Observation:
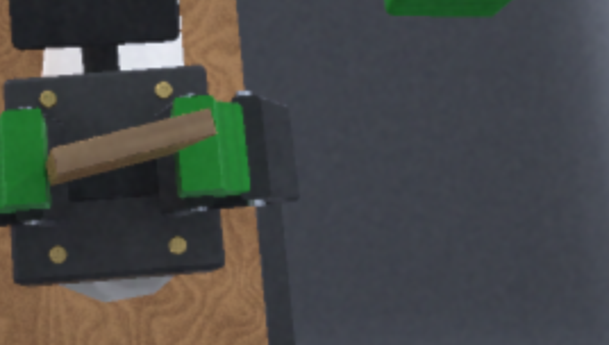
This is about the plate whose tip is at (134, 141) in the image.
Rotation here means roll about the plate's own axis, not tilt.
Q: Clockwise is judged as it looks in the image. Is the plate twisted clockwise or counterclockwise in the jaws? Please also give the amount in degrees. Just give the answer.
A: counterclockwise, 10°

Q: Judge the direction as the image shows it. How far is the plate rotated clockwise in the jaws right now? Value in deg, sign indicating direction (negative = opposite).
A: -10

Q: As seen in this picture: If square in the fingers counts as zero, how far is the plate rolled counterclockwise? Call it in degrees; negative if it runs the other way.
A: 10

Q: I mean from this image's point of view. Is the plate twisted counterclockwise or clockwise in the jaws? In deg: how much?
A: counterclockwise, 10°
